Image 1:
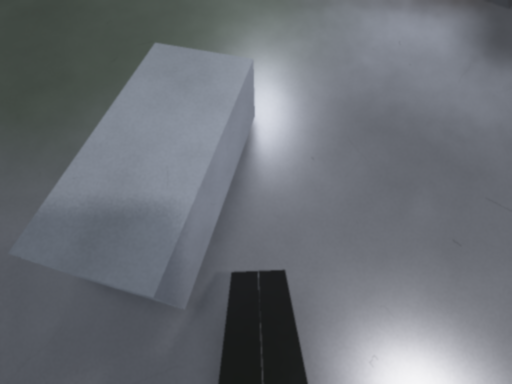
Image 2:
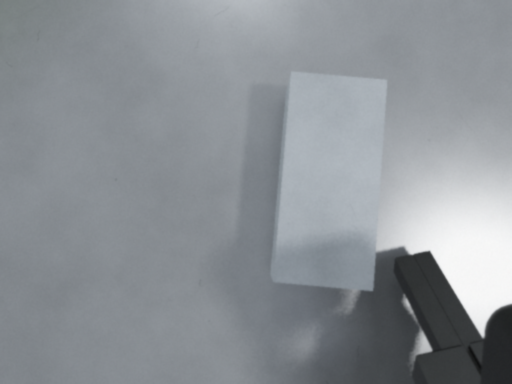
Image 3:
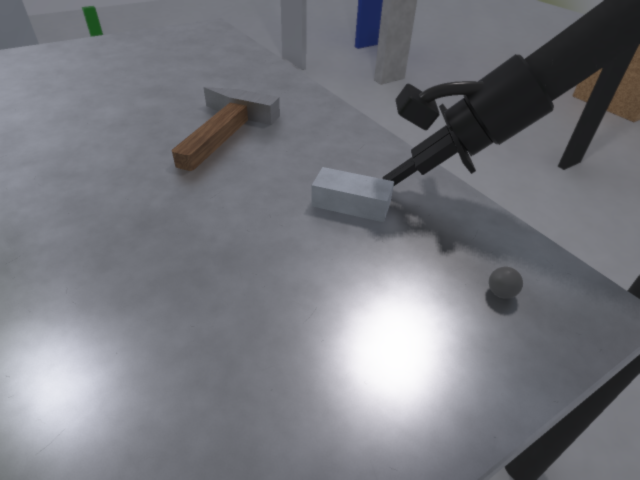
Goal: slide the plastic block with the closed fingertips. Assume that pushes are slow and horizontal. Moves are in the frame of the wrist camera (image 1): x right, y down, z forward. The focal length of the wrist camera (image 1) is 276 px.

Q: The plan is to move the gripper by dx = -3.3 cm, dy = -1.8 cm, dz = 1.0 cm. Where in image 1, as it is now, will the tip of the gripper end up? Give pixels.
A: (166, 221)

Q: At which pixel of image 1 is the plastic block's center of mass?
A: (168, 164)

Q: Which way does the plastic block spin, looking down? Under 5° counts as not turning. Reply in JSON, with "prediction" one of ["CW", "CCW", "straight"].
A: {"prediction": "CW"}

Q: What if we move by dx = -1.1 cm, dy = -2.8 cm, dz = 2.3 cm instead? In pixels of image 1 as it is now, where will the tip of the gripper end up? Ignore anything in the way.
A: (231, 192)

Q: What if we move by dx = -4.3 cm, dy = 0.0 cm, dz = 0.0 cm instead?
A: (123, 282)

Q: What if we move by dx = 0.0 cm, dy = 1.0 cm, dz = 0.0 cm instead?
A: (258, 313)

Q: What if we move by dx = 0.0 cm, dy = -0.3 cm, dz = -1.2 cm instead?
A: (259, 285)

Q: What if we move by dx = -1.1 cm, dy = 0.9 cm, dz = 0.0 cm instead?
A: (224, 311)
